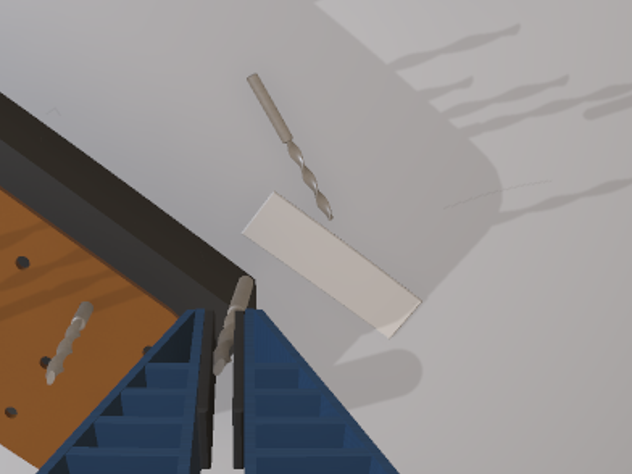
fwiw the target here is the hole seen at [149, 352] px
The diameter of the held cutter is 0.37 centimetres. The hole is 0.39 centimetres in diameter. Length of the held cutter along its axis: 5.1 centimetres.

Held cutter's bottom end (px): (246, 282)
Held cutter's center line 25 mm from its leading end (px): (235, 317)
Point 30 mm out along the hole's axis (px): (134, 410)
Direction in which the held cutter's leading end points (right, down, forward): [0.09, -0.38, 0.92]

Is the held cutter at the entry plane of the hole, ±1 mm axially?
No
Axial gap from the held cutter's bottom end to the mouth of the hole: 7 mm
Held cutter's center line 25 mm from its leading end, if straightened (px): (245, 323)
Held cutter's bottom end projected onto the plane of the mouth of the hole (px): (246, 273)
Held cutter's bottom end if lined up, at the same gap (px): (146, 363)

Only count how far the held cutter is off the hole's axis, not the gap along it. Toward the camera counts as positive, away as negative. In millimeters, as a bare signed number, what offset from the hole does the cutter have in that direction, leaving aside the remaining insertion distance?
26

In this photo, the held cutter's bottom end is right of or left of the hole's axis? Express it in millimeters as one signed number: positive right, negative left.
+21

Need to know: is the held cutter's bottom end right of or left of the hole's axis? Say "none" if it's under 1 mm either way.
Right

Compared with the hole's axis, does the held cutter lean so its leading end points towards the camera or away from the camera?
Away

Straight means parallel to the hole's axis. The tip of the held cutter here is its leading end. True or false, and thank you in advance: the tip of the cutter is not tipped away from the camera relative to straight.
False
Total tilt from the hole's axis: 6°
